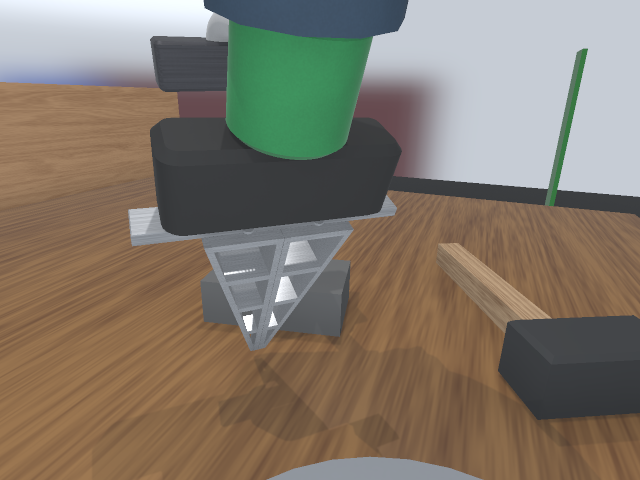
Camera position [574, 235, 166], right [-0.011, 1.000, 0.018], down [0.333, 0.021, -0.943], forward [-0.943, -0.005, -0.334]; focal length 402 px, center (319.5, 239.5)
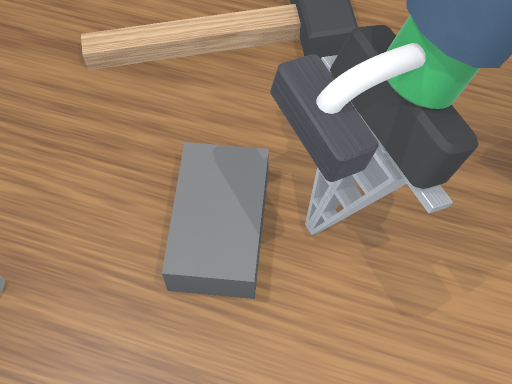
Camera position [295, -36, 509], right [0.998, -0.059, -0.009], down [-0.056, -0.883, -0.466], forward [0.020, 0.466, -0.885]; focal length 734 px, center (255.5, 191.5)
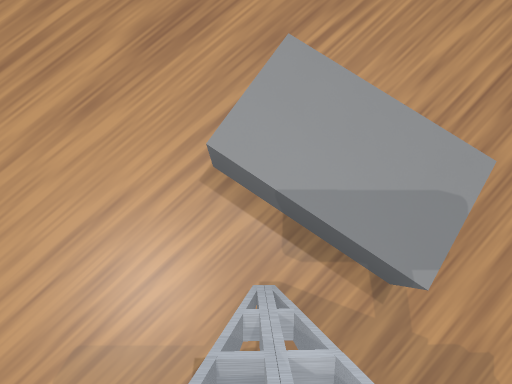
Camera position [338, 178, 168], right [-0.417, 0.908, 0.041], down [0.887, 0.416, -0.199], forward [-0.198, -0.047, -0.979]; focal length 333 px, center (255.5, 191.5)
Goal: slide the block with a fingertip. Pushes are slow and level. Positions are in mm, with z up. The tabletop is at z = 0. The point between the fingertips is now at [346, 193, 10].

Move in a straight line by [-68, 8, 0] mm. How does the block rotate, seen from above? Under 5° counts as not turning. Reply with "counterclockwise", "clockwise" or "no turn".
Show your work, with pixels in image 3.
The push goes from [263, 290] to [334, 167].
In image 3, it goes mostly up.
The center of mass is at [341, 164]. Projected to the push's height, it's at [336, 168].
The push's line passes through the center of mass.
Pushing up, through the center of mass, slides it with almost no turn.
Answer: no turn
